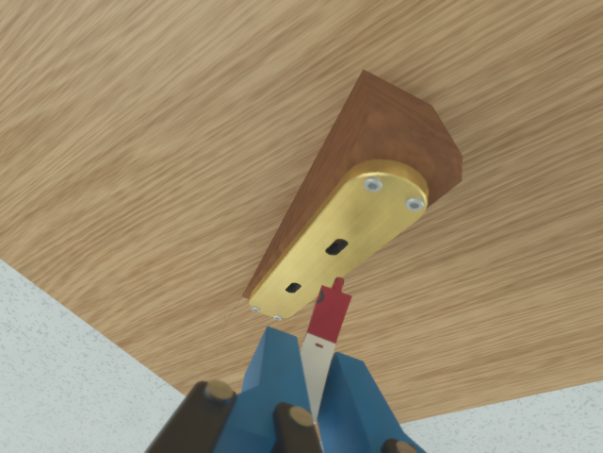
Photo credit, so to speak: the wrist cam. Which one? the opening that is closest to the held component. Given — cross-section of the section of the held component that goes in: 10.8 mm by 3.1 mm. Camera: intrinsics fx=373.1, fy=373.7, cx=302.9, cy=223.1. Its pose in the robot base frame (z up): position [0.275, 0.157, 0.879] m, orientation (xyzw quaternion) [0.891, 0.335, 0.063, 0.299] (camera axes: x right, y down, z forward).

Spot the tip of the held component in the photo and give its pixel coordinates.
[337, 284]

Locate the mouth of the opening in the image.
[336, 247]

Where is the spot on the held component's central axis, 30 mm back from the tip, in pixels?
[308, 375]

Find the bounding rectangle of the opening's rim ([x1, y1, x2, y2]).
[325, 238, 348, 255]

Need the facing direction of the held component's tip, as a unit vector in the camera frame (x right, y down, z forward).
[0.32, -0.73, 0.60]

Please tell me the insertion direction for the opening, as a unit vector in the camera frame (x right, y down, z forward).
[0.24, -0.80, 0.55]

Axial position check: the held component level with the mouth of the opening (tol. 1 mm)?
No

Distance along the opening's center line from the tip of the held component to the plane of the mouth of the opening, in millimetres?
12 mm

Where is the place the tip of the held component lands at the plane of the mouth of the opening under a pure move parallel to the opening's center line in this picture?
[344, 253]

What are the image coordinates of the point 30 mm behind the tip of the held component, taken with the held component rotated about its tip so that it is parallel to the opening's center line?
[317, 381]

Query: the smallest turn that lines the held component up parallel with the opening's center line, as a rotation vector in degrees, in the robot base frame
[1, 7, 2]

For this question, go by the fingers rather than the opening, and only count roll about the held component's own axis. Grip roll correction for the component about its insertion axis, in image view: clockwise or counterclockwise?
clockwise

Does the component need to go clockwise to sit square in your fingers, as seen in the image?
Yes

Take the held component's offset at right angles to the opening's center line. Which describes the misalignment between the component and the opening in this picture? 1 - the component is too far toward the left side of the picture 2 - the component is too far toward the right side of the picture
2

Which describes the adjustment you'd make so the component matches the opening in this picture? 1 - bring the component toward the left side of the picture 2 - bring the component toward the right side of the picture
1

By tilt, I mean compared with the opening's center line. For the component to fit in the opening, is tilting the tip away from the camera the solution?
No

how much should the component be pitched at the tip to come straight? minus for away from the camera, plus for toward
+5°

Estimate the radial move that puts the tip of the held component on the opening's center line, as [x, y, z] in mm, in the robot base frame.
[-4.0, 0.4, 0.6]

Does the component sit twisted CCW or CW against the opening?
It sits twisted 15° CCW.

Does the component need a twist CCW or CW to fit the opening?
It needs a 15° twist CW.

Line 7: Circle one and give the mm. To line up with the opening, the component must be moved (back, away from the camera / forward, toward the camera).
Forward, toward the camera, 3 mm

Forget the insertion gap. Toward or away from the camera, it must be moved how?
Toward the camera

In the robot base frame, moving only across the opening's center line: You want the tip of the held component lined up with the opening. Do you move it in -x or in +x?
-x

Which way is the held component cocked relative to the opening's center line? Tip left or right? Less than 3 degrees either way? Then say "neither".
Right

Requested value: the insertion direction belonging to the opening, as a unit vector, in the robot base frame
[-0.10, 0.36, -0.93]
